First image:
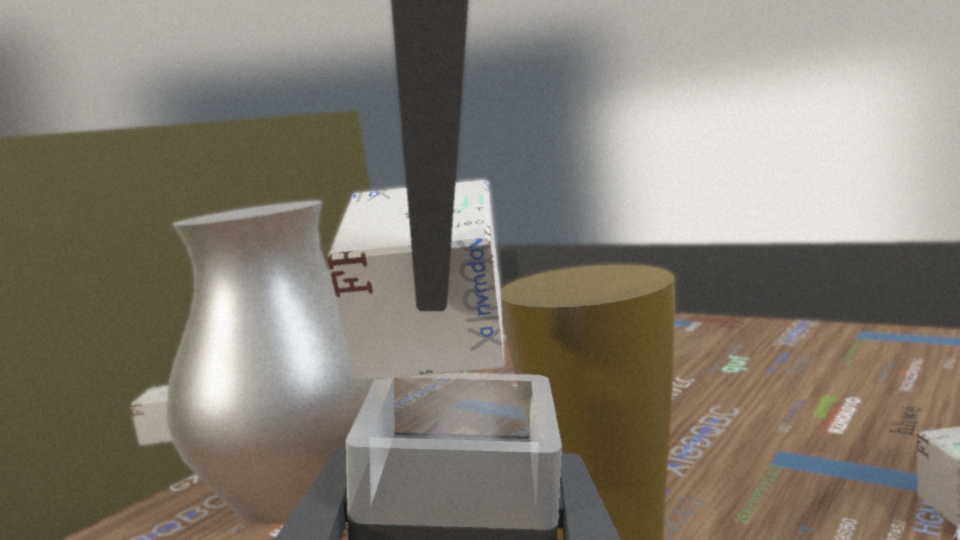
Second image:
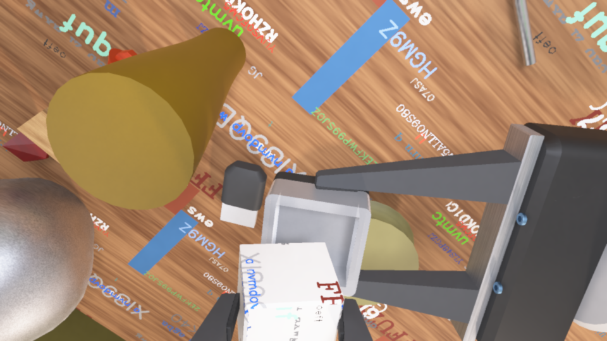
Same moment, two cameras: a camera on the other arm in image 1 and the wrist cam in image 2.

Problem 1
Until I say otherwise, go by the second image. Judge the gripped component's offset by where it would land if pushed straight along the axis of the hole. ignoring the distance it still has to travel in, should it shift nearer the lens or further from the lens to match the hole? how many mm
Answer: nearer the lens, 6.8 mm
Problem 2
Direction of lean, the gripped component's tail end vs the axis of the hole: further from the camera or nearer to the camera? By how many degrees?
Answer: Further, 6°
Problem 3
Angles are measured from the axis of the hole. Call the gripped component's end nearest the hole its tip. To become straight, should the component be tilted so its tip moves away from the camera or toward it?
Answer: It should be tilted so its tip moves away from the camera.
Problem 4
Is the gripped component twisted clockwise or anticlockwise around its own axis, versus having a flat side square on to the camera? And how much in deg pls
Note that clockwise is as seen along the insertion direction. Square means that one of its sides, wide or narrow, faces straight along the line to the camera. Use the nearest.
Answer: Clockwise, 13°
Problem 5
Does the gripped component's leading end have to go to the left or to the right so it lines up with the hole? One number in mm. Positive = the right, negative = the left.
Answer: 10.1
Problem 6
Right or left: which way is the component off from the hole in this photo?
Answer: It's off to the left.
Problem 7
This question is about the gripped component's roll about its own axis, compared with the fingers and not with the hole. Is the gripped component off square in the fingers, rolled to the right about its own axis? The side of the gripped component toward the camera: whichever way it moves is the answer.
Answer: Yes
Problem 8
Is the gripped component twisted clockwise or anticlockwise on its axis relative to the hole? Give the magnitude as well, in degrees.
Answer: Anticlockwise, 1°
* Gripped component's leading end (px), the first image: (434, 335)
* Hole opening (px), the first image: (458, 406)
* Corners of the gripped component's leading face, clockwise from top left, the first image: (378, 307), (496, 295), (500, 368), (361, 380)
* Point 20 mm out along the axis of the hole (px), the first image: (460, 313)
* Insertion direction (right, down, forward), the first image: [-0.02, 0.98, 0.21]
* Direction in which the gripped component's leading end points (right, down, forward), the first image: [0.11, 0.87, 0.48]
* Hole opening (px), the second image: (311, 247)
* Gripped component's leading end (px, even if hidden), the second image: (279, 273)
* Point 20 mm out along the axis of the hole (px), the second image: (307, 277)
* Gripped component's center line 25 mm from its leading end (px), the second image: (289, 327)
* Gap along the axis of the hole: 12.1 mm
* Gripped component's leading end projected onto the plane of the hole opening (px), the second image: (283, 256)
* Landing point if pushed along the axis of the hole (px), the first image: (433, 386)
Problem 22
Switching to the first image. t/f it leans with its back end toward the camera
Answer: true
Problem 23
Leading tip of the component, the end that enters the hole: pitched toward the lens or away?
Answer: Away
